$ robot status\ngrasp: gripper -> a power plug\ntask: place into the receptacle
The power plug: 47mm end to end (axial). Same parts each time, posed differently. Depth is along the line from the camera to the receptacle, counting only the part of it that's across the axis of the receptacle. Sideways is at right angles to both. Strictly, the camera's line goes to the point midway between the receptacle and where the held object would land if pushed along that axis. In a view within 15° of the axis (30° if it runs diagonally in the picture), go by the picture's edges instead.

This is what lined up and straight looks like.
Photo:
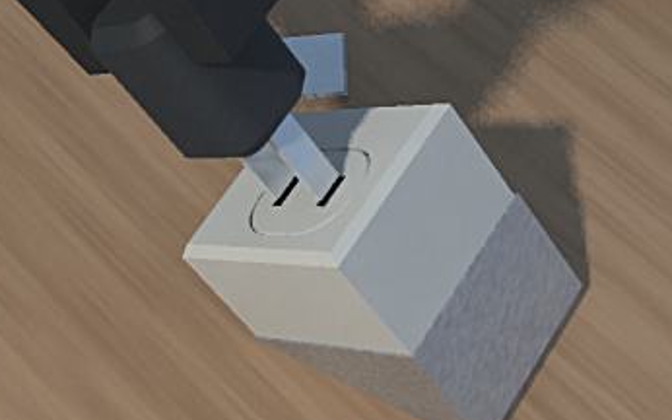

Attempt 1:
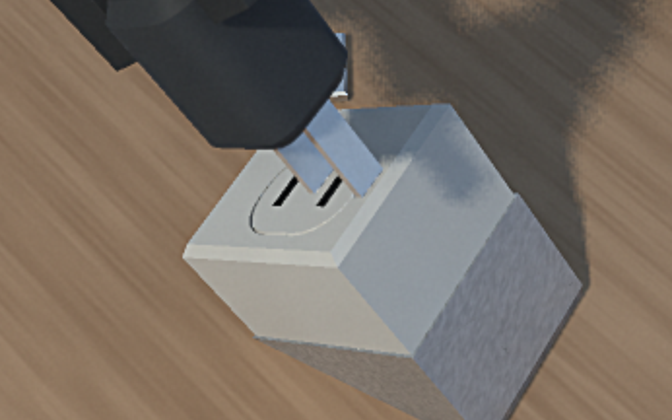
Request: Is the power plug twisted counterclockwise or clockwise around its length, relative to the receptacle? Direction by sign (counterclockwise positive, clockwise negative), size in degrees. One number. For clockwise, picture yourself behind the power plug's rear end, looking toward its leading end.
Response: -3

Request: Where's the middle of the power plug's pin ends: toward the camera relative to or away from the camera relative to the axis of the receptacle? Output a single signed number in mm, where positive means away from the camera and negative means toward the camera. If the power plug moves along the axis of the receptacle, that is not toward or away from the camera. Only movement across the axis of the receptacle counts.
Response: -26.4

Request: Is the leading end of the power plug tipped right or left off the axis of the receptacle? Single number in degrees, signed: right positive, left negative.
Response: 0
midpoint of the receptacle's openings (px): [308, 191]
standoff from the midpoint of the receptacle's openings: 10.4 mm

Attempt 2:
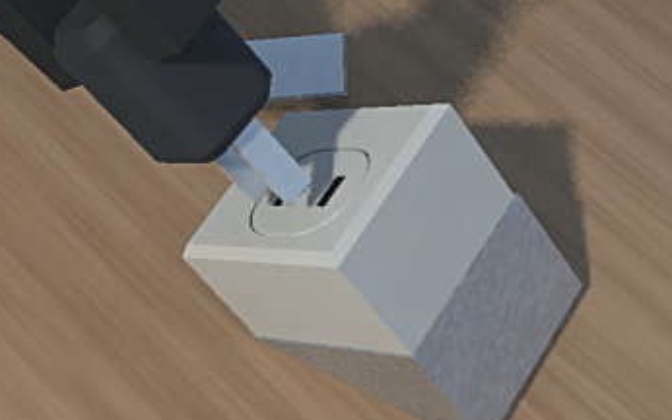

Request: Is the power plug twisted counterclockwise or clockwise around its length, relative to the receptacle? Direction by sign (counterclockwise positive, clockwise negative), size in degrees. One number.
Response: -7

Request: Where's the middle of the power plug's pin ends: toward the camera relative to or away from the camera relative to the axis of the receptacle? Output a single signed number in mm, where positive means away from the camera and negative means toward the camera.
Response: -2.1

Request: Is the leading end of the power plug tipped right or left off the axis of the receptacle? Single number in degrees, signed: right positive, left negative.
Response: +2

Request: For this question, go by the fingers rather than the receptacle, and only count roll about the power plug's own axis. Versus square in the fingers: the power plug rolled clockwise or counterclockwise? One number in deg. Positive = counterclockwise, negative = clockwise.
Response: -7
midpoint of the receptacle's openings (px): [308, 191]
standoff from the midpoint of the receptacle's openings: 4.1 mm

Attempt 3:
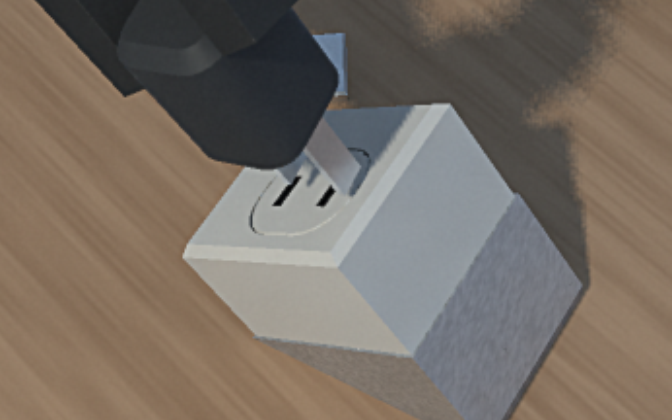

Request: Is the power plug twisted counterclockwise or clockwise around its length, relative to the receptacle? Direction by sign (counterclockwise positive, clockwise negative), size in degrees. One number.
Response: 0

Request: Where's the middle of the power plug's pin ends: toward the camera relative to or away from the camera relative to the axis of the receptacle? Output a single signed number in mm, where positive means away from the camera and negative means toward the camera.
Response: -6.4
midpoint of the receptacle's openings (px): [308, 191]
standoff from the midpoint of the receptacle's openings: 3.7 mm

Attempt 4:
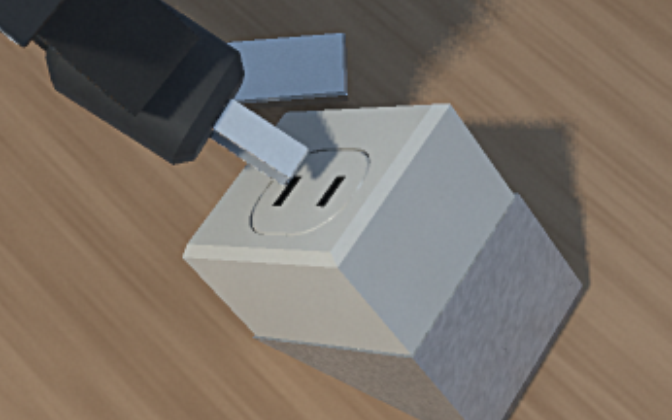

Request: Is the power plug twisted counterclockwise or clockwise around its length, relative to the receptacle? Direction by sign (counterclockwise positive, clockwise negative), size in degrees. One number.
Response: -16

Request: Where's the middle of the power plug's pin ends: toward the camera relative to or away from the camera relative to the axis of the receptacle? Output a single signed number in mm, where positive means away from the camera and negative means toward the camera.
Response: +2.3

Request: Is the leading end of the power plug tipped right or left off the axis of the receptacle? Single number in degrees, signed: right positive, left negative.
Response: +18

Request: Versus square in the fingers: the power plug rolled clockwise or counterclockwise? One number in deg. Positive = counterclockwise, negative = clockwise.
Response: +8
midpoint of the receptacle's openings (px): [308, 191]
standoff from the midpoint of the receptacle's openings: 3.9 mm

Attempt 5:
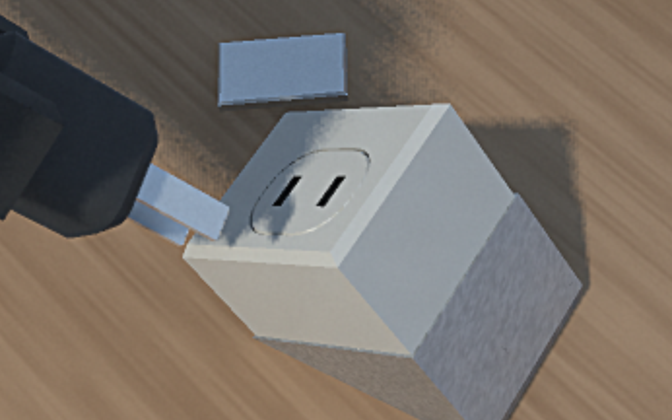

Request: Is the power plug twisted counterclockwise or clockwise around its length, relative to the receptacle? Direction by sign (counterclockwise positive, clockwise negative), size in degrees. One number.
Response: +1

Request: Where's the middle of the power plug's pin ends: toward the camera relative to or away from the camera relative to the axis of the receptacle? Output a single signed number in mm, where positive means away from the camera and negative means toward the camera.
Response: -10.6

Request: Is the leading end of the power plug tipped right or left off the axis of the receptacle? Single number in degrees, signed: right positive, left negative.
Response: +18
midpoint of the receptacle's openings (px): [308, 191]
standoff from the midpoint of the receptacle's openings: 13.1 mm

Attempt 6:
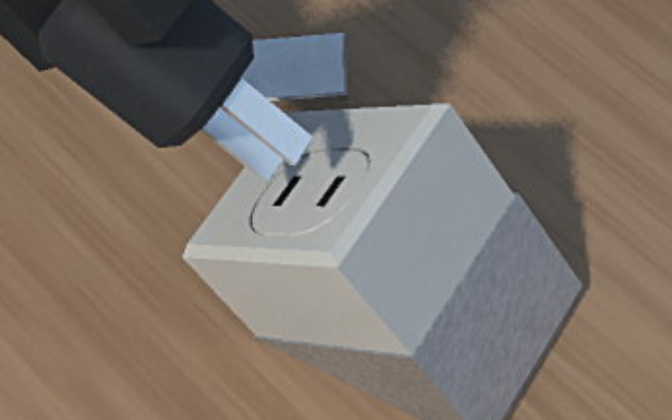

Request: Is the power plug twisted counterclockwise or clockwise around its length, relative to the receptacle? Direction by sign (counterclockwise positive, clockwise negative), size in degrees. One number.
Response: 0

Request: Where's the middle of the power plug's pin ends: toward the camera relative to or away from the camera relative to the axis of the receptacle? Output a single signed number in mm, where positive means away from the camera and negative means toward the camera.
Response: -1.4

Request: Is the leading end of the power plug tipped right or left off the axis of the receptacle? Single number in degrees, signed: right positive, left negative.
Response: +11
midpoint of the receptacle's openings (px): [308, 191]
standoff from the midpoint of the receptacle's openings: 7.7 mm

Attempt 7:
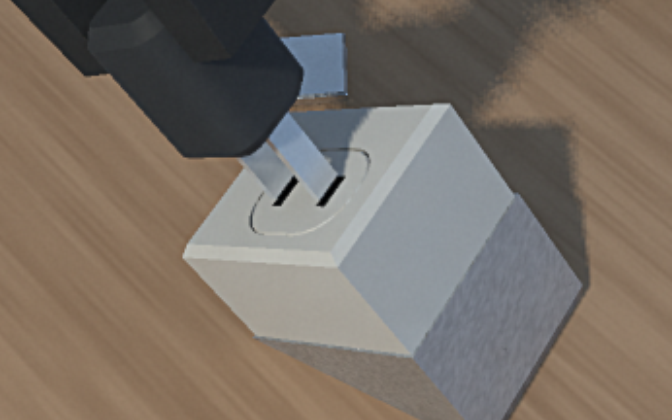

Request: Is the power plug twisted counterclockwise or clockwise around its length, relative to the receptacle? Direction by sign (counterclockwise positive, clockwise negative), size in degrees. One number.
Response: 0

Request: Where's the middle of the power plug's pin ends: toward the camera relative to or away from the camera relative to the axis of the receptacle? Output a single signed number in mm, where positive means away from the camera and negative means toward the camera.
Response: -0.6

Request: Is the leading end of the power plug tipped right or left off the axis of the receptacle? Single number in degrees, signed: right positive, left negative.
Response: 0
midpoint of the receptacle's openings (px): [308, 191]
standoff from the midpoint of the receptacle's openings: 1.2 mm
